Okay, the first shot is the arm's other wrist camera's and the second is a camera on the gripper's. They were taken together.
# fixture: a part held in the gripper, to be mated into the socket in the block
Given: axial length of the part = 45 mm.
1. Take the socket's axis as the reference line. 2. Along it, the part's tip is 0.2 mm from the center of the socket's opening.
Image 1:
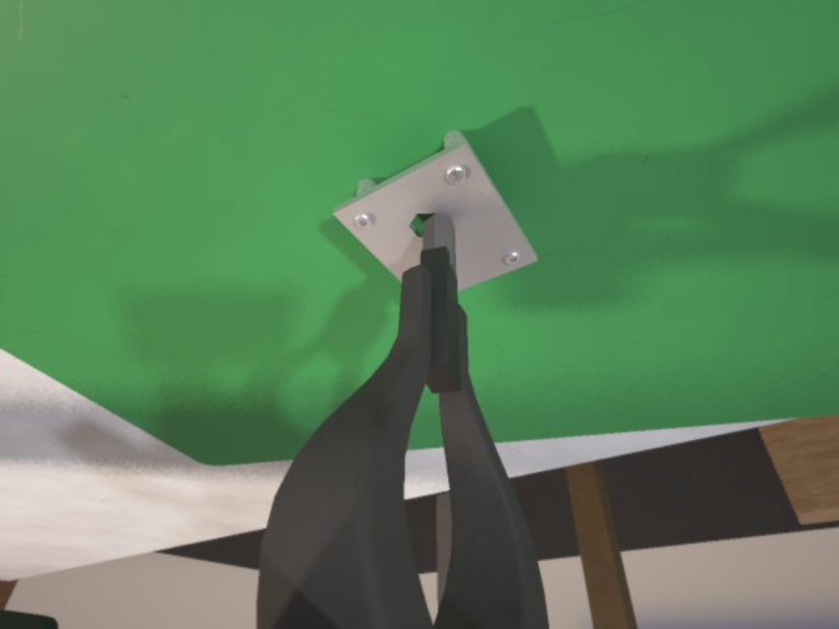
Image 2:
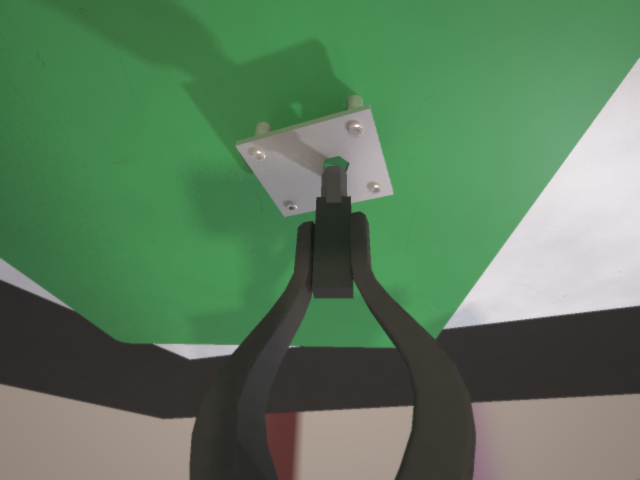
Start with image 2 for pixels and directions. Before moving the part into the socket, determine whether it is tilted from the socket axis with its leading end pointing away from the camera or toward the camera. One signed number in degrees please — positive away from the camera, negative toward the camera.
1

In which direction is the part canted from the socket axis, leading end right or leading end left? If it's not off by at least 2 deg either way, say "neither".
neither

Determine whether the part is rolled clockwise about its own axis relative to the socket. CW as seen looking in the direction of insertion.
Yes

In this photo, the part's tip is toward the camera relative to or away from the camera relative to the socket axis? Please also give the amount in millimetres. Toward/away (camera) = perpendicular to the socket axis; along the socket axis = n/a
Away, 3 mm
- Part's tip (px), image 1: (439, 225)
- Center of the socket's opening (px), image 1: (426, 225)
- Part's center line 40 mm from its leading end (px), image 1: (439, 357)
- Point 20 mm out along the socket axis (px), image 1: (426, 283)
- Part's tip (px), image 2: (334, 173)
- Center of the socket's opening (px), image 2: (335, 166)
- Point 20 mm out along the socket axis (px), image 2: (335, 212)
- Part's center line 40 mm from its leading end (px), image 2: (333, 275)
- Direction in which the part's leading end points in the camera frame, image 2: [0.02, -0.81, 0.59]
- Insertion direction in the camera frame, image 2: [0.02, -0.82, 0.58]
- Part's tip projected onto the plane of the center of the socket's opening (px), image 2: (334, 173)
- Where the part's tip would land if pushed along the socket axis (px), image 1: (439, 224)
